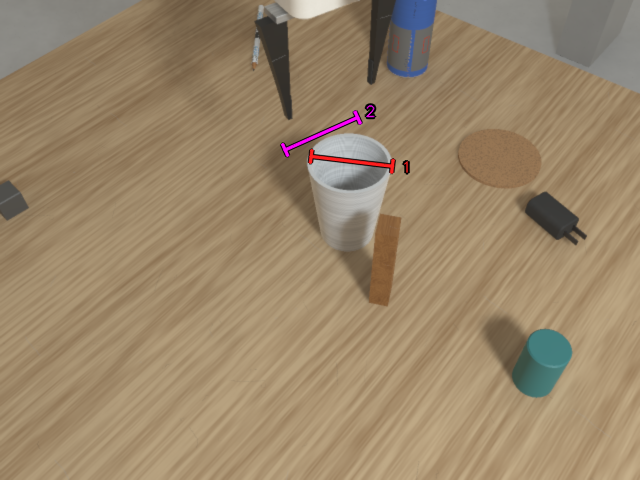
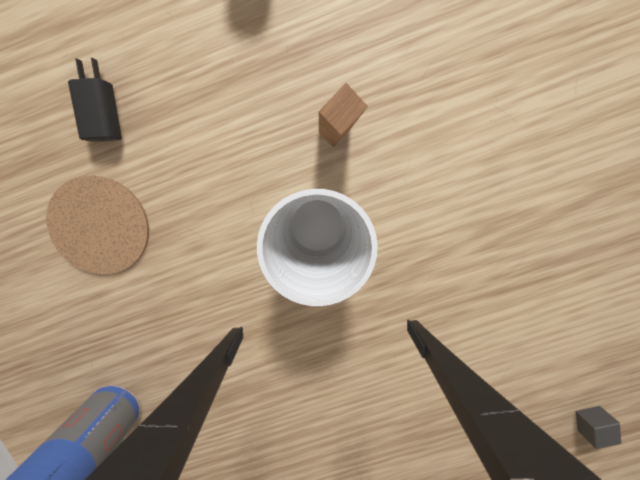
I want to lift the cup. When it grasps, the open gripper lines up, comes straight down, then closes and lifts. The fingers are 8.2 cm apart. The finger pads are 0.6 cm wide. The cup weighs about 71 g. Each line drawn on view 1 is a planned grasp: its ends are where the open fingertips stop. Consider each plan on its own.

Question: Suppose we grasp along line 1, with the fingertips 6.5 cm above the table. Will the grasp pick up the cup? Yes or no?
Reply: No

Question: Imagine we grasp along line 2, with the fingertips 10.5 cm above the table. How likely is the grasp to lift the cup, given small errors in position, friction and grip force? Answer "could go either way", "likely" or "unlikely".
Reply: unlikely

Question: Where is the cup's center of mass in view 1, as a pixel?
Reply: [348, 200]
